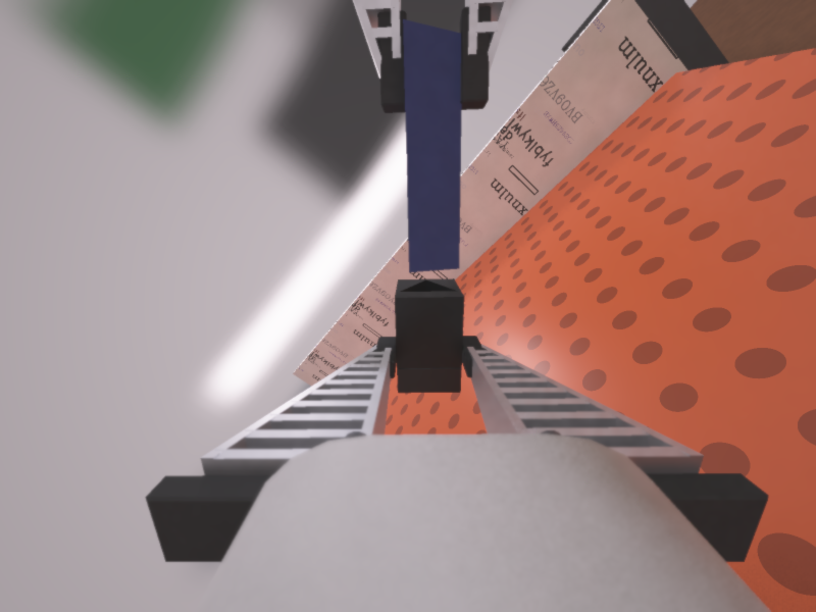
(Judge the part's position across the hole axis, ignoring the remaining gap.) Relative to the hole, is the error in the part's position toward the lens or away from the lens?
Toward the lens
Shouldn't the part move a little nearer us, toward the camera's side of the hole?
No
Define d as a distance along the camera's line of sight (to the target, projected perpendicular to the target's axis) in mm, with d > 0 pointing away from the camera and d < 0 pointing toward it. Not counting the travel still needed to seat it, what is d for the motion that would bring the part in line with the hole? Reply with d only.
19.1
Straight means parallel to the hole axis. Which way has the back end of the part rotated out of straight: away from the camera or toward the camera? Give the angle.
Away from the camera, 5°
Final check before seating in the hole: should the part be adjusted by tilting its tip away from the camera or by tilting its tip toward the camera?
It should be adjusted by tilting its tip 5° away from the camera.
